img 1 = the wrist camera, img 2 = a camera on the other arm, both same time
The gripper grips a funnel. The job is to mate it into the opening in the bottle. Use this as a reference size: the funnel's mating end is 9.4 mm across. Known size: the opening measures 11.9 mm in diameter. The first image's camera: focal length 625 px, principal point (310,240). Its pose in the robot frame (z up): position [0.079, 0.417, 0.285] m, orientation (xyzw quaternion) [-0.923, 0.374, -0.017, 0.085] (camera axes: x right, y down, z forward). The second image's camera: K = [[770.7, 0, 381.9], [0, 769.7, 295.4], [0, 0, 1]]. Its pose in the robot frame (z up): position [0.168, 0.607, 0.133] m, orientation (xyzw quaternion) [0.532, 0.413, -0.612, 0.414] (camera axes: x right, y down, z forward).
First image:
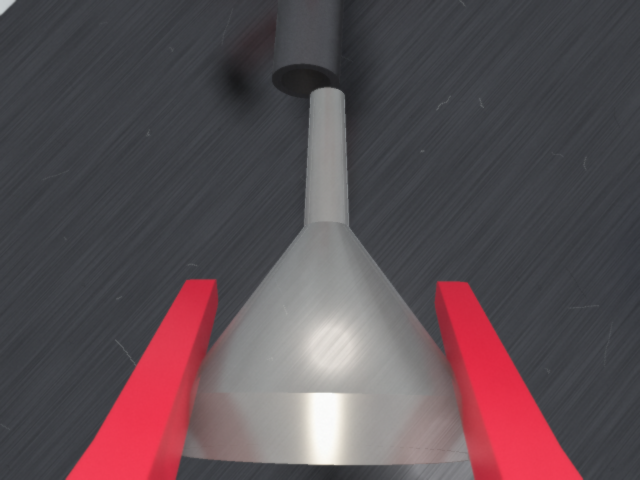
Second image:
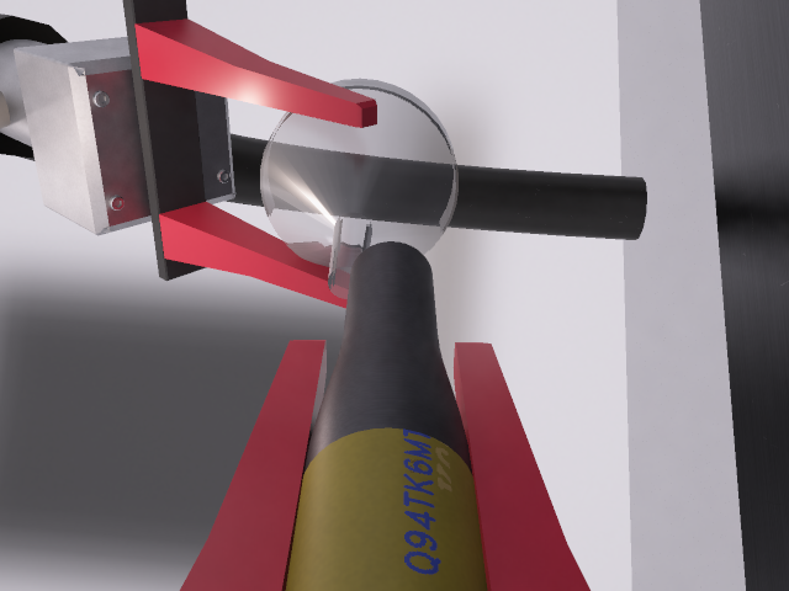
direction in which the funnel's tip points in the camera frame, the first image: [0.01, -0.96, 0.26]
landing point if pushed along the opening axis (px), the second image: (343,303)
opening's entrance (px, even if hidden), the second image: (391,278)
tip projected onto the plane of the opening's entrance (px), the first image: (329,61)
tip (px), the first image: (327,96)
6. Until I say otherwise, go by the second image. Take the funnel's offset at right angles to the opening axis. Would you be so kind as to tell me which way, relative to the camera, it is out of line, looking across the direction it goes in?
Away from the camera
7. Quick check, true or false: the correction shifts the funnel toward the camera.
True
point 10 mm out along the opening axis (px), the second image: (391,256)
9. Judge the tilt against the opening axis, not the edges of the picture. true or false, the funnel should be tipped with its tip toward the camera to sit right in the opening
false
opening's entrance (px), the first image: (305,82)
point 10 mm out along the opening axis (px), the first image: (303,120)
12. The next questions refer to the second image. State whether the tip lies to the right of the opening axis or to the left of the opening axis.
left
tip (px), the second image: (345,283)
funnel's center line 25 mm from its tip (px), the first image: (326,204)
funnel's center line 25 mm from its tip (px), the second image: (352,238)
